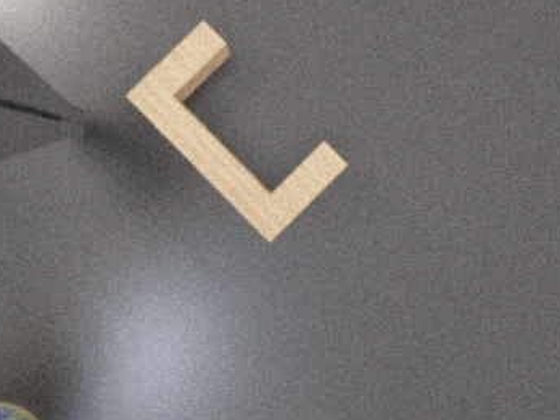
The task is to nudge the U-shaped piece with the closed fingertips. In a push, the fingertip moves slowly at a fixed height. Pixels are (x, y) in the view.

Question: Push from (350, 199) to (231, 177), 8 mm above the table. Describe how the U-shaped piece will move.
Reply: It slides, and turns clockwise by about 10° (seen from above).
